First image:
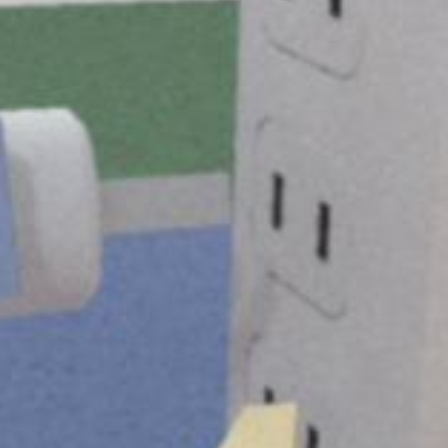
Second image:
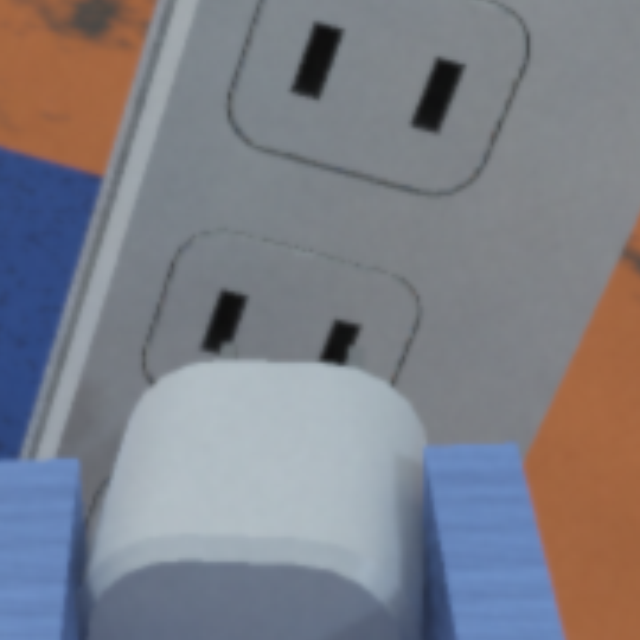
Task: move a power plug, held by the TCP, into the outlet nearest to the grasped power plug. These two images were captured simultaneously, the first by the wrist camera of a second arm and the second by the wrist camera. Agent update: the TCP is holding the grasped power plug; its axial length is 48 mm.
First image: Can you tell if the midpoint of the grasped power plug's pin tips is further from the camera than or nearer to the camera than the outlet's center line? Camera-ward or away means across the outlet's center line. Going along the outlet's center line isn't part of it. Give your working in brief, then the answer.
The first image: tip at (214, 198), outlet at (299, 216)
The second image: tip at (294, 369), outlet at (280, 337)
Let g be the gap along the axis, d the offset away from the first image's camera, and s the offset downward in the first image
s ≈ -3.7 mm
In the first image it looks 10.3 mm out along the axis: 0.89 g + 0.46 d = 10.3
In the second image it looks 1.2 mm across the axis (right is positive): -1.0 d + 0.01 s = 1.2
Solving: g = 12.2 mm, d = -1.2 mm
Answer: Nearer
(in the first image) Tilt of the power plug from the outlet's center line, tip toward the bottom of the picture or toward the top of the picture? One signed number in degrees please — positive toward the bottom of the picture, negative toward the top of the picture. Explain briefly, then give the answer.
Tip at (214, 198)
20 mm back along its center line: (55, 209)
If it were straight, that would be at (61, 217)
The difference has a component of 8.1 px toward the top of the picture
At about 8.34 px/mm, that's 8.1 / 8.34 = 1.0 mm
Its back end leans asin(1.0 / 20) = 3° that way, so its tip points toward the bottom of the picture
Answer: 3
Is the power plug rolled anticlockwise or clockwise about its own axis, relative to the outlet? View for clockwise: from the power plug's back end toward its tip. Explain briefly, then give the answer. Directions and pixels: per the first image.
Across its tip, its midline runs from (212, 173) to (216, 223)
Matched to the outlet, that would run from (215, 174) to (213, 221)
So it's rolled about 19° anticlockwise
Answer: Anticlockwise
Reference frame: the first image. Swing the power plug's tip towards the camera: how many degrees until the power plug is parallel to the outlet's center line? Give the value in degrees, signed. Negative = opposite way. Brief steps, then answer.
If it were straight, the power plug would be seen about 66° from end-on
It's seen about 73° from end-on
Its back end leans 73 - 66 = 7° further from the camera, so its tip points nearer to the camera
Answer: -7
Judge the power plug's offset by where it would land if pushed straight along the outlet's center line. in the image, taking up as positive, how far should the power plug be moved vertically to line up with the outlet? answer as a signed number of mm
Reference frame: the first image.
-3.7 mm
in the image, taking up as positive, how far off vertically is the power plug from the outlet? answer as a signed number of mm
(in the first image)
+3.7 mm
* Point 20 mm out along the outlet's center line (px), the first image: (157, 235)
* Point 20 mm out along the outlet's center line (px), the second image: (286, 443)
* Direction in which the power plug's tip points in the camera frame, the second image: [0.09, -0.49, 0.87]
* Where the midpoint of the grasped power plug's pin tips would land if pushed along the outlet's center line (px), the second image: (290, 307)
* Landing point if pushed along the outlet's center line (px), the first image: (300, 187)
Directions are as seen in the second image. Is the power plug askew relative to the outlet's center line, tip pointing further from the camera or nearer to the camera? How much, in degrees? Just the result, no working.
Further, 3 deg
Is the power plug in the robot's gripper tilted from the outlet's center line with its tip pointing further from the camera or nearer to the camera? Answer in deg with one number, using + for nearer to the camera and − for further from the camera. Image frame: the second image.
-3
